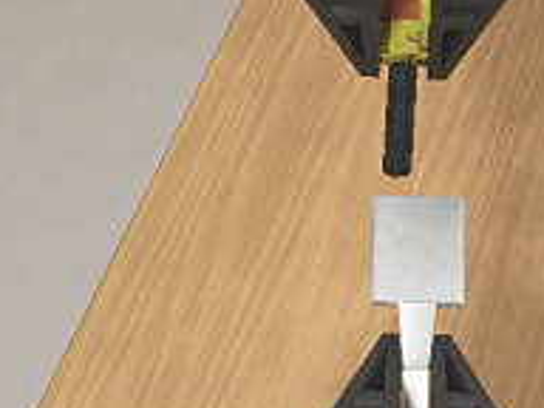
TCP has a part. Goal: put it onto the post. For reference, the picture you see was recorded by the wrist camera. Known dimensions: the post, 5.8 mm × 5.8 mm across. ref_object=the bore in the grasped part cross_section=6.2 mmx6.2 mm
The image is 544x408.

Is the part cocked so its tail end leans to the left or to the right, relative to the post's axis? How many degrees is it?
right, 2.1 degrees

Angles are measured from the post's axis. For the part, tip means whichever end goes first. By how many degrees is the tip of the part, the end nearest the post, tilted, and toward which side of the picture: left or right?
2.1° to the left

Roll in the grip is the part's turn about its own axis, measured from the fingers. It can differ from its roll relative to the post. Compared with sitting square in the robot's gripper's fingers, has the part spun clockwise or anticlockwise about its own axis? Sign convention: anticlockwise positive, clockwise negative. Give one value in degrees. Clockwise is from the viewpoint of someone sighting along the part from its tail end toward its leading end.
0.0

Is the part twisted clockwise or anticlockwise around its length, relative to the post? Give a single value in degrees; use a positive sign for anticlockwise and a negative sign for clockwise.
0.0

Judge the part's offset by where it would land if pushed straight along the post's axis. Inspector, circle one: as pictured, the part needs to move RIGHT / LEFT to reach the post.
Left

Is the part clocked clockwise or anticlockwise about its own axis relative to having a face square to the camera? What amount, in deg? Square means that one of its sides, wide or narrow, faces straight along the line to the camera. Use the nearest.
0.0 degrees

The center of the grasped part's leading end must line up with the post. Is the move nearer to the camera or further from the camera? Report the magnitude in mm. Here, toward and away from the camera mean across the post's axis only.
Can't tell exactly from this view: somewhere between 5 mm nearer and 7 mm further. A closer look or another angle would help.
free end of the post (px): (396, 176)
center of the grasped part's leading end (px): (418, 204)
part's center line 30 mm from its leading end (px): (415, 359)
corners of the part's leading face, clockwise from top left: (372, 194), (466, 196), (461, 212), (375, 211)
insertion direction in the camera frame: [0.06, -1.00, 0.05]
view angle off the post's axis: 77.7 degrees
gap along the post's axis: 6 mm
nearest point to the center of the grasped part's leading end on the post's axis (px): (395, 205)
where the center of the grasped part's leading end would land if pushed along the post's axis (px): (420, 174)
